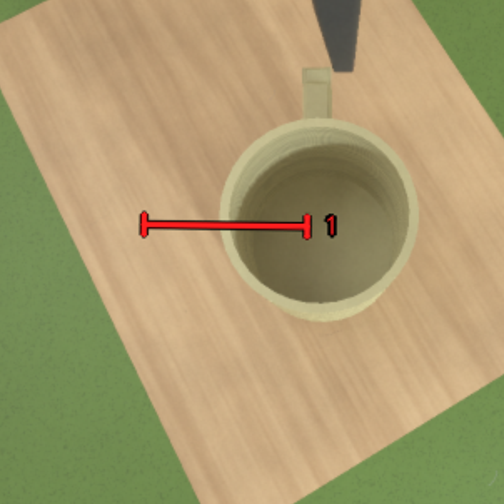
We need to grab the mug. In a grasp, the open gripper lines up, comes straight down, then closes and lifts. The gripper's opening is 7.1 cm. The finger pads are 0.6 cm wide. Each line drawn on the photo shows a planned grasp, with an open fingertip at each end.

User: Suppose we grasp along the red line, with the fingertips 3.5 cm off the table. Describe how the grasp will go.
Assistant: It's held firmly, and lifts cleanly.
